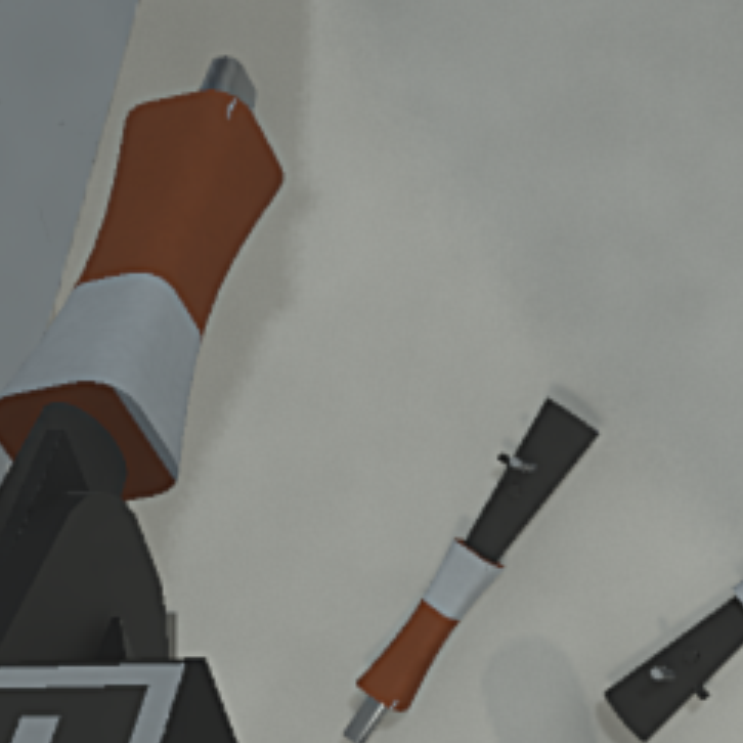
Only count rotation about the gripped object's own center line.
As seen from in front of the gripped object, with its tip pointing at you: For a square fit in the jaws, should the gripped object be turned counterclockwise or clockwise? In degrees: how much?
12° counterclockwise
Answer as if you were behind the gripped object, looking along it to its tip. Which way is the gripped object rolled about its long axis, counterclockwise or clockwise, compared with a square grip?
counterclockwise
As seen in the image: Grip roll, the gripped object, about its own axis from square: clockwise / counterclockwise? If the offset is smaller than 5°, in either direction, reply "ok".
counterclockwise
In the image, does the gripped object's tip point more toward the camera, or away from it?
away
